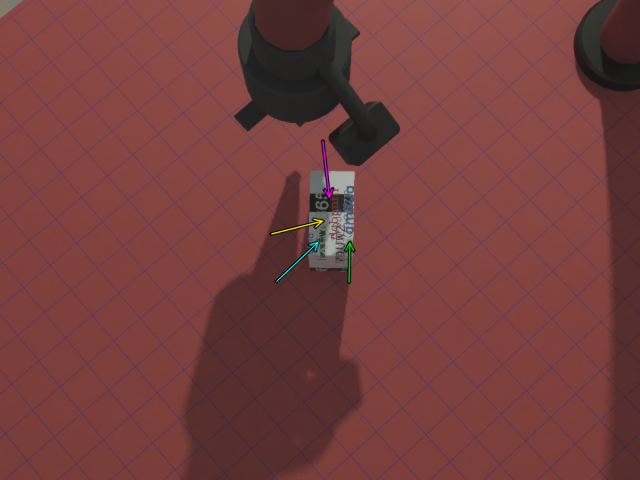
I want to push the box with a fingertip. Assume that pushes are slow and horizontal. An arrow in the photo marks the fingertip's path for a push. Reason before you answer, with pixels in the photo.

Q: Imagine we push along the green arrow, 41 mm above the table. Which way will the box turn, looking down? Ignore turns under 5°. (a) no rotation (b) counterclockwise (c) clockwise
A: Center of mass: [331, 222]
Path: [349, 282] to [349, 242]
Looking along the push, its line passes 16 mm right of the center of mass.
Pushing on the right turns it counterclockwise.
Answer: b
